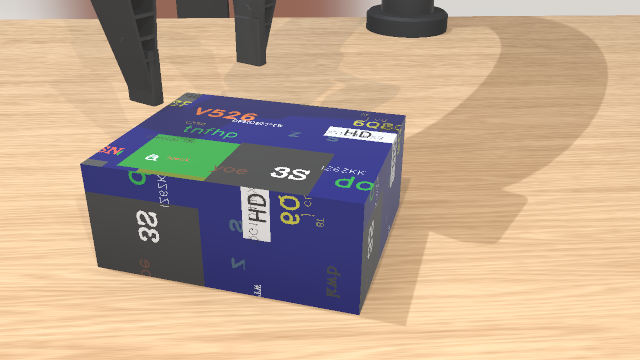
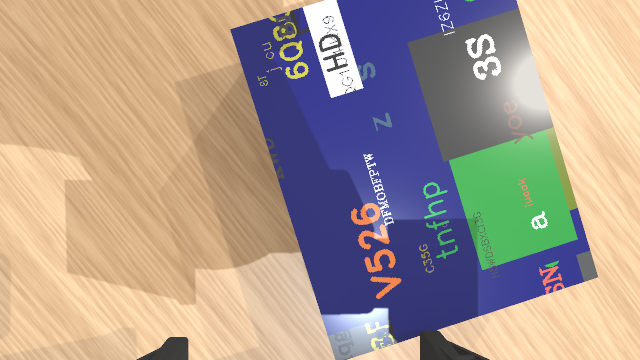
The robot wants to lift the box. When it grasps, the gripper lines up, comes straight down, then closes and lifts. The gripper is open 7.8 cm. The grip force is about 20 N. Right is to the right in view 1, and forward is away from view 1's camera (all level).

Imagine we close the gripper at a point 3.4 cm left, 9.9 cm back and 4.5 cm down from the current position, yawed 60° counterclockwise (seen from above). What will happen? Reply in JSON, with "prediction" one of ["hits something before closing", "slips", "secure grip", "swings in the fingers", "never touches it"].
{"prediction": "slips"}

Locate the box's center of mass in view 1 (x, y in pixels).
[260, 187]
